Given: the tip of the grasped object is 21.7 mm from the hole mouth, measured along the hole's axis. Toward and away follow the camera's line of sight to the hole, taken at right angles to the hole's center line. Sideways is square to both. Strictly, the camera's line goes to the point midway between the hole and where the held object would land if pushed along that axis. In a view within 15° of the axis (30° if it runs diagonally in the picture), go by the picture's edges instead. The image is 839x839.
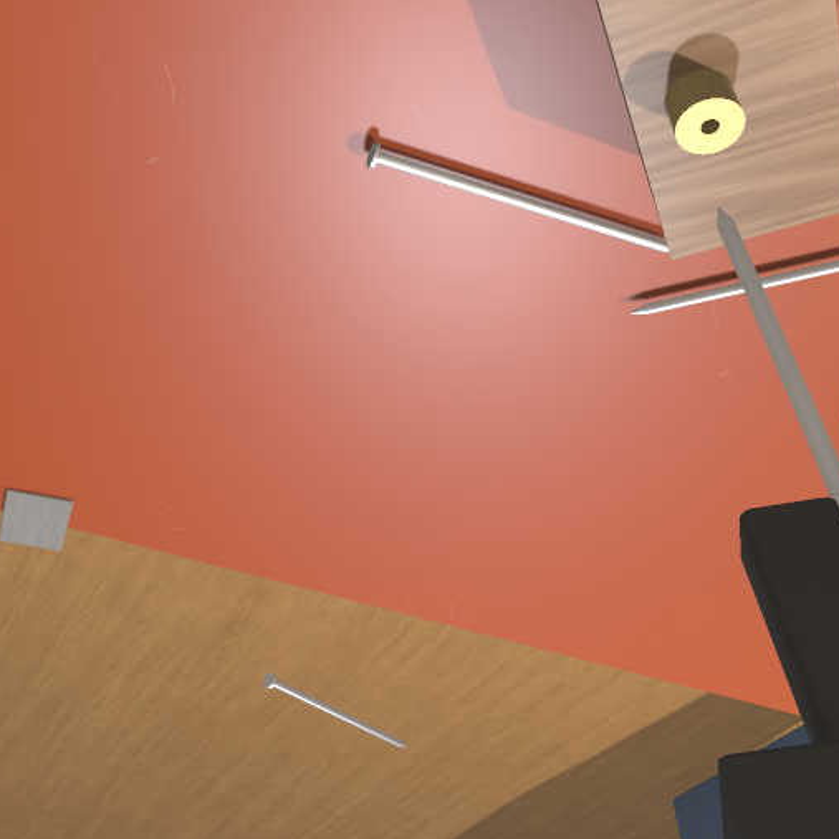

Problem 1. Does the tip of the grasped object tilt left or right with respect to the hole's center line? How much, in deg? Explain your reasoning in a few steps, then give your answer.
Tip at (718, 208)
50 mm back along its center line: (832, 472)
If it were straight, that would be at (817, 475)
The difference has a component of 15.5 px right
At about 8.79 px/mm, that's 15.5 / 8.79 = 1.8 mm
Its rear end leans asin(1.8 / 50) = 2° that way, so its tip points left
=> left, 2°
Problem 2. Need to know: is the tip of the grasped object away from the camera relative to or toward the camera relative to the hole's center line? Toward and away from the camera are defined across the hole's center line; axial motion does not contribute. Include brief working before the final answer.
Tip at (718, 208), hole at (710, 126)
Gap along the axis ≈ 21.7 mm
Pushed straight in, it lands at (687, 124)
Its miss has a component of 10.7 px toward the camera
Scale that way ≈ 4.64 px/mm
Offset = 10.7 / 4.64 = 2.3 mm
=> toward
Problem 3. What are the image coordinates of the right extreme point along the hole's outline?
(719, 123)
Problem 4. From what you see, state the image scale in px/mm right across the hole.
6.3
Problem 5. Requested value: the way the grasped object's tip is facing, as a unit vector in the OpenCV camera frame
[-0.04, -0.69, 0.72]
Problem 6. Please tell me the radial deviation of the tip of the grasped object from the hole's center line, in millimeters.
3.9 mm
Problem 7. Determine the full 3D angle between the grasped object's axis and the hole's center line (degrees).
2°
